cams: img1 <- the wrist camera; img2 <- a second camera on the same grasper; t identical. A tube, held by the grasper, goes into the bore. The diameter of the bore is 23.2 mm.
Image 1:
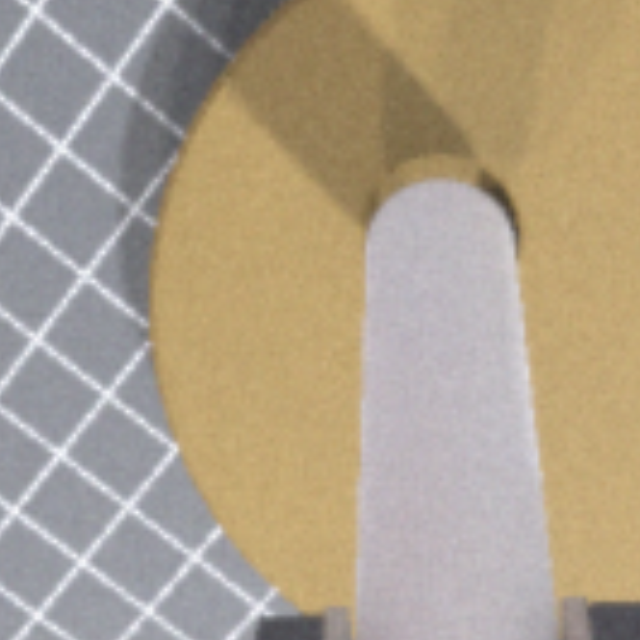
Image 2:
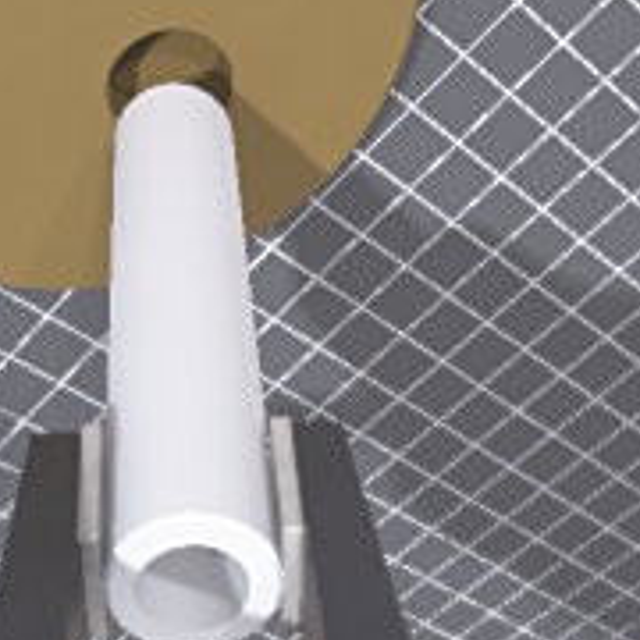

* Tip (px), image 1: [440, 250]
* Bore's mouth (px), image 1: [441, 234]
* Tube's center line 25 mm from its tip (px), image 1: [443, 331]
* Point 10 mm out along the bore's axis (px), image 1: [435, 253]
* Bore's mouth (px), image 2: [170, 90]
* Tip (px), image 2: [174, 140]
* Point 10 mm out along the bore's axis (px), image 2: [177, 119]
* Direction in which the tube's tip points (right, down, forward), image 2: [-0.04, -0.63, 0.78]
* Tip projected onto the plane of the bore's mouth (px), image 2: [164, 98]
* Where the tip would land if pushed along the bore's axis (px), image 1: [448, 223]
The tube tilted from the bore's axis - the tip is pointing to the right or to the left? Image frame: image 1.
Left
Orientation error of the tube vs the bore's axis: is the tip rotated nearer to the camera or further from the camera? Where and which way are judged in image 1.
Nearer
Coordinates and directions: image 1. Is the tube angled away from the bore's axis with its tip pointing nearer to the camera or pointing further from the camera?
Nearer
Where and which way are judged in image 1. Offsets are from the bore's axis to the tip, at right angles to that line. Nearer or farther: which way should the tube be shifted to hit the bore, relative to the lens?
Farther
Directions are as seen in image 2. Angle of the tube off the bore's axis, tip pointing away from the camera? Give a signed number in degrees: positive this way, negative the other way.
9
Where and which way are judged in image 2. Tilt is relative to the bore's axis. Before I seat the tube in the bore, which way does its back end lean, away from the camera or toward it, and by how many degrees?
Toward the camera, by 9 degrees.
